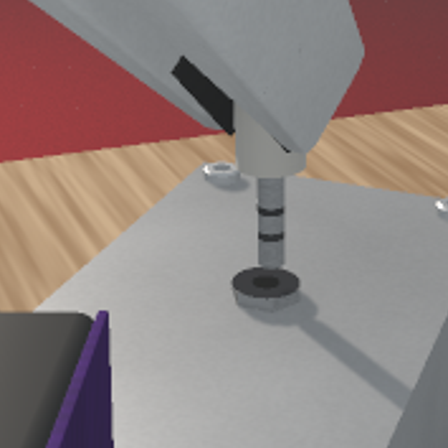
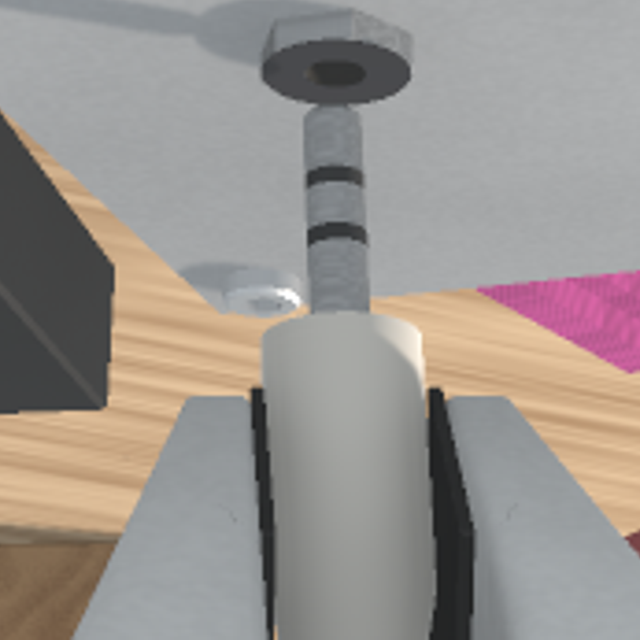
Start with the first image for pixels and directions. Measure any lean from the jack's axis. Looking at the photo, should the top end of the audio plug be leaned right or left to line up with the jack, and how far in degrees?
Right, 2°

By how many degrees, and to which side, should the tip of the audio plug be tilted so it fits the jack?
2° to the left

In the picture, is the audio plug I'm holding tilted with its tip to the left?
No

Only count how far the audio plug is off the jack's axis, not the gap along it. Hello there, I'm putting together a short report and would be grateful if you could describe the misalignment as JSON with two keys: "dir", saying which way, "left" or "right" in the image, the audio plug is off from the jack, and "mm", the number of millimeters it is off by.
{"dir": "right", "mm": 0.7}
